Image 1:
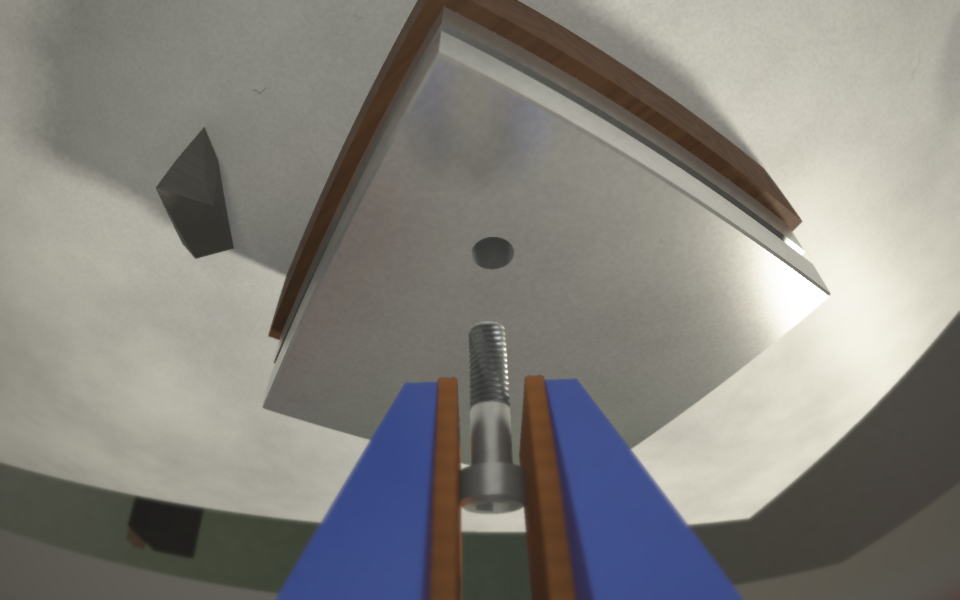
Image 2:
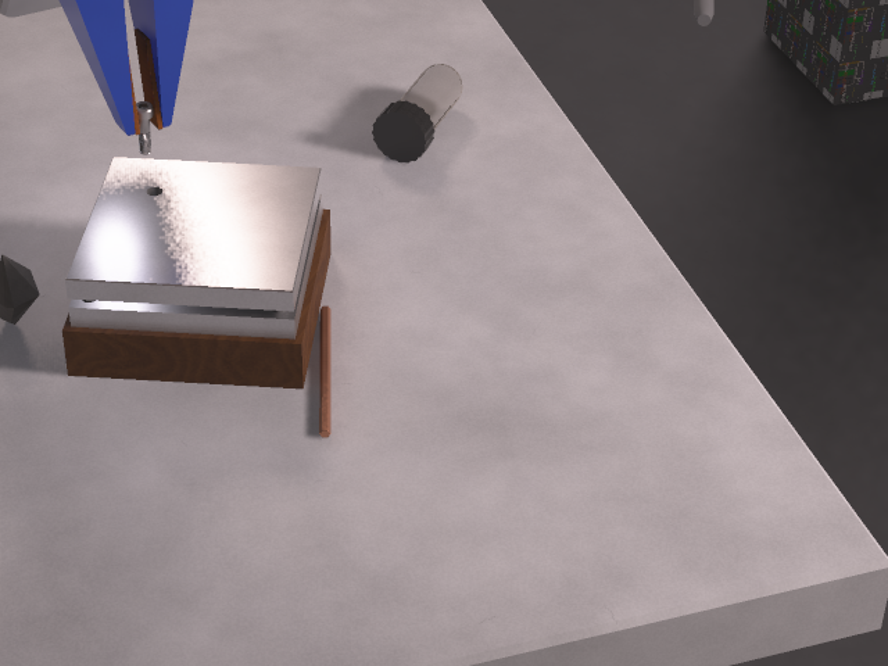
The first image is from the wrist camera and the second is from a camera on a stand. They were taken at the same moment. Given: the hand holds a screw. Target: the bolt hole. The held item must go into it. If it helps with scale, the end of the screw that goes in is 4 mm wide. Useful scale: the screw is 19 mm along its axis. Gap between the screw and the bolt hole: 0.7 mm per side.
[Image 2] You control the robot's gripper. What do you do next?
Tilt the screw's tail end 2 degrees left and 8 degrees farther from the camera, pivoting on its leading end. Shift the screw 1.8 mm right and 1.5 mm closer to the camera. Then slide it straight in.

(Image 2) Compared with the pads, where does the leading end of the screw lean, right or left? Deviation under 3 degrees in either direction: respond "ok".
ok
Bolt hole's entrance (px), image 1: (492, 253)
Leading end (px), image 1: (487, 330)
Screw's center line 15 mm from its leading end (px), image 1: (492, 466)
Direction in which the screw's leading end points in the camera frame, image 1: [-0.02, -0.81, 0.59]
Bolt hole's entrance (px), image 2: (154, 191)
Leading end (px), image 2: (145, 151)
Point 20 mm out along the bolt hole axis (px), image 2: (150, 140)
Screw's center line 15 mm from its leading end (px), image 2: (143, 115)
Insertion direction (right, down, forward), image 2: [-0.02, 0.80, 0.61]
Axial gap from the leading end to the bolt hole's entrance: 14.8 mm
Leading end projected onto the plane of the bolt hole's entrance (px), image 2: (148, 189)
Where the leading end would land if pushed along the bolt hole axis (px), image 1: (482, 241)
